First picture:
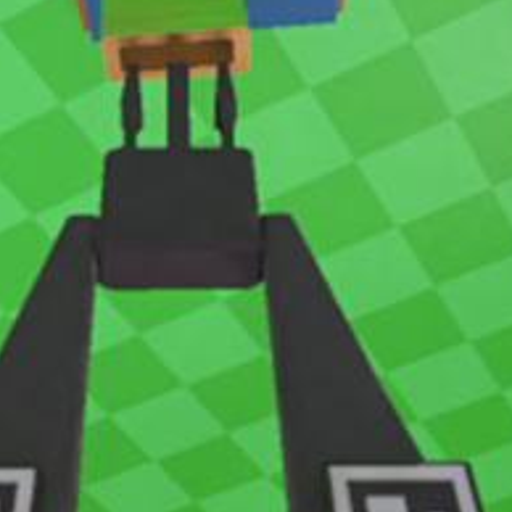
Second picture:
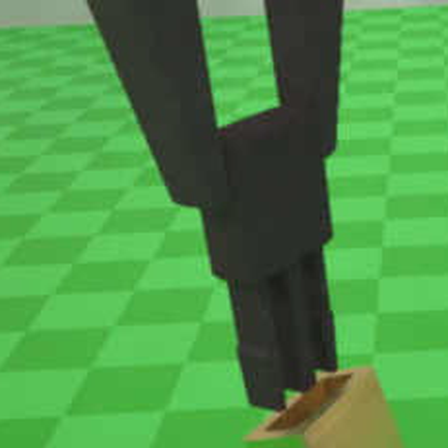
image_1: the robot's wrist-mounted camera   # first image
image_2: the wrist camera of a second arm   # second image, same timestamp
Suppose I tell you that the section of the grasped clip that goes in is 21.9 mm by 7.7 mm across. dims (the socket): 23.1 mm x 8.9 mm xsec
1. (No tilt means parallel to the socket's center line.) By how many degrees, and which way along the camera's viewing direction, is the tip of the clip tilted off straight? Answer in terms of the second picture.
10° away from the camera
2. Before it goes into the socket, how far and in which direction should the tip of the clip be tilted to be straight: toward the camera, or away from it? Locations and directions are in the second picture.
10° toward the camera
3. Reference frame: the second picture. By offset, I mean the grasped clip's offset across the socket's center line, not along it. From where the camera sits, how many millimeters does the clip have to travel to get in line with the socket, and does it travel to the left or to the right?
2 mm, to the right
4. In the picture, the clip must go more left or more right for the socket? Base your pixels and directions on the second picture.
More right
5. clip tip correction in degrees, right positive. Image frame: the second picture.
14
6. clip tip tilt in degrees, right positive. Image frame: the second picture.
-14
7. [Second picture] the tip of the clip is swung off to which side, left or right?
left
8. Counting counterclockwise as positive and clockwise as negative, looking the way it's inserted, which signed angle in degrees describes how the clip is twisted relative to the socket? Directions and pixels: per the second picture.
-3°
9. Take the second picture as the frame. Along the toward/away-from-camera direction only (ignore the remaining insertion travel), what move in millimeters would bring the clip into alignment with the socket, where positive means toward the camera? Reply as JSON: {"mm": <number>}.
{"mm": 2}
